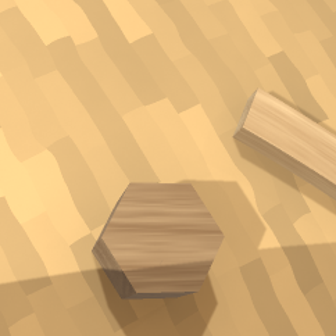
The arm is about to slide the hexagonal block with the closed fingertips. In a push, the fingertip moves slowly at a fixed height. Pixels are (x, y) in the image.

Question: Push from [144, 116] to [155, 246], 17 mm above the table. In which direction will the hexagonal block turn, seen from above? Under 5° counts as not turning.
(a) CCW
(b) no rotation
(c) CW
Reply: b
